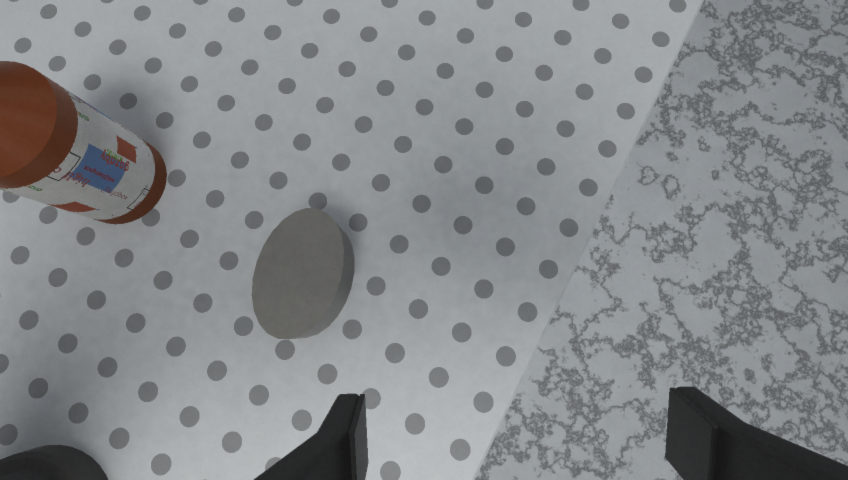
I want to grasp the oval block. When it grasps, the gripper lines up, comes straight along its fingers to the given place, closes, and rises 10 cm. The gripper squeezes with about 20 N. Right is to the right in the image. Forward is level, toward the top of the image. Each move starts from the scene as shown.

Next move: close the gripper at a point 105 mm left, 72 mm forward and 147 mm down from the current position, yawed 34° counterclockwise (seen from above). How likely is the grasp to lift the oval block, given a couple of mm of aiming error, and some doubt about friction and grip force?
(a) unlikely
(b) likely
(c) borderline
b

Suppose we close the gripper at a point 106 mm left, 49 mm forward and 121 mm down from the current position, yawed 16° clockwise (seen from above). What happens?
The fingers miss it, and close on air.

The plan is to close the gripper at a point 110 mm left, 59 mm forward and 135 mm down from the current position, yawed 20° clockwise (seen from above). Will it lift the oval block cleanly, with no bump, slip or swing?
Yes

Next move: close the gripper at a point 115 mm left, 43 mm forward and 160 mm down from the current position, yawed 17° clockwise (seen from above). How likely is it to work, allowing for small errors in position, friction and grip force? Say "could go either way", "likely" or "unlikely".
likely

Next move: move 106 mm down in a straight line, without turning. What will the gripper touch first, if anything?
Nothing

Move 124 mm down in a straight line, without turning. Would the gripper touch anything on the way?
No.

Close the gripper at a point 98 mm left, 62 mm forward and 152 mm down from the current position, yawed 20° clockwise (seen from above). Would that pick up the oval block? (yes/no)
yes

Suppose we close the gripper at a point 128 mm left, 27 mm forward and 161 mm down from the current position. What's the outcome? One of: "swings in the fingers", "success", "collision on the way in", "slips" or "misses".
slips

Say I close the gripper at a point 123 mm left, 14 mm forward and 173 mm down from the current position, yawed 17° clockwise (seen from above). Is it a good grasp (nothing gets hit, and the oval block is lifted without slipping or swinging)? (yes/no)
no

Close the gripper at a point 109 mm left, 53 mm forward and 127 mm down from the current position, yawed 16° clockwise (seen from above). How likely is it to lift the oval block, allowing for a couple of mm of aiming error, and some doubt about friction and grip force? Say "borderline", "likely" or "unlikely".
unlikely

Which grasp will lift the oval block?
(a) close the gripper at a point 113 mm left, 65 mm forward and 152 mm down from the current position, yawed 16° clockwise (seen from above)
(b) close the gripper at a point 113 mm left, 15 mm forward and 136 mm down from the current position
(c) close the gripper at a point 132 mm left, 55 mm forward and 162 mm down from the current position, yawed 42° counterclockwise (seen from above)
(a)
